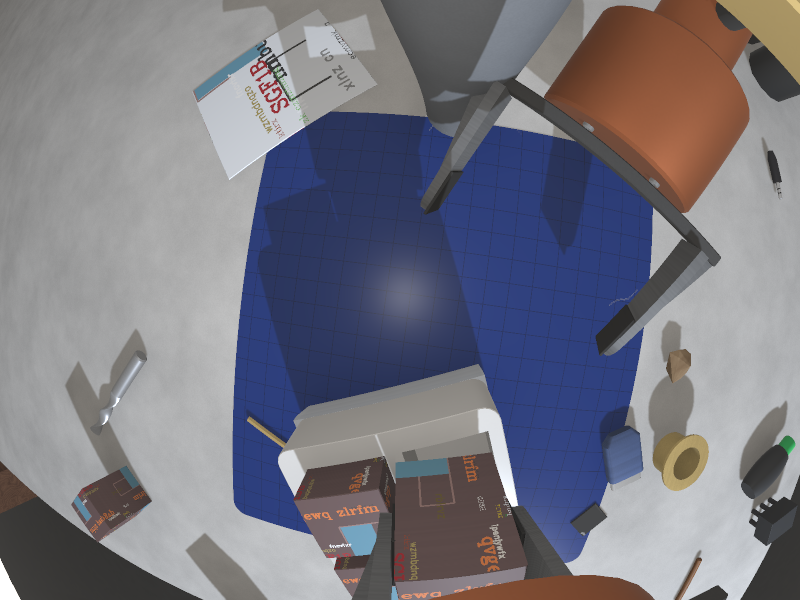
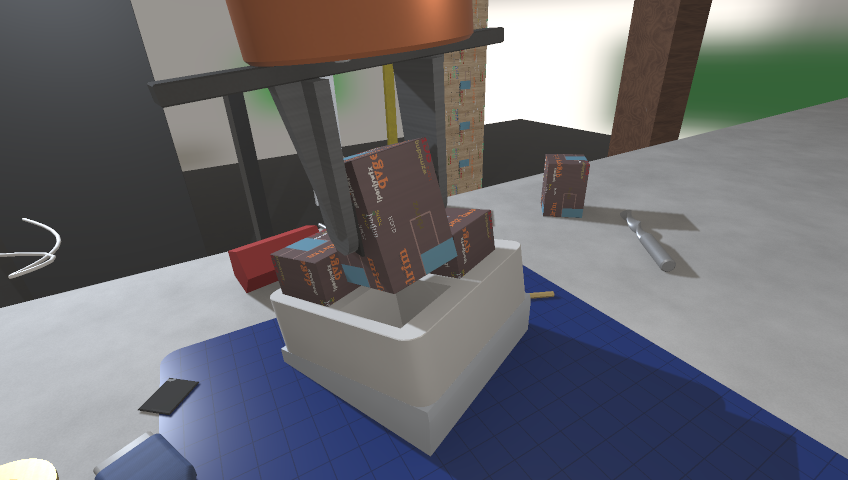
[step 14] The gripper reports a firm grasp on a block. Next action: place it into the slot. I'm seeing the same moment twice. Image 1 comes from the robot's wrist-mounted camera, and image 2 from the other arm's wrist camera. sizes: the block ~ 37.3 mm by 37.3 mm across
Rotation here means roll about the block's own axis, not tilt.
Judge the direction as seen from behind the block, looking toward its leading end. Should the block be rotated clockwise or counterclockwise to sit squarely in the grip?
Clockwise
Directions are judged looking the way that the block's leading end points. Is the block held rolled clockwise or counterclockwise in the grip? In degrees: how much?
Counterclockwise, 6°
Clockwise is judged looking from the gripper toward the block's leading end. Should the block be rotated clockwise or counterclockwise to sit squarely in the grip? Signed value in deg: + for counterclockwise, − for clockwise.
-6
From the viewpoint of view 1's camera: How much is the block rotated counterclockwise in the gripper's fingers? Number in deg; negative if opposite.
+6
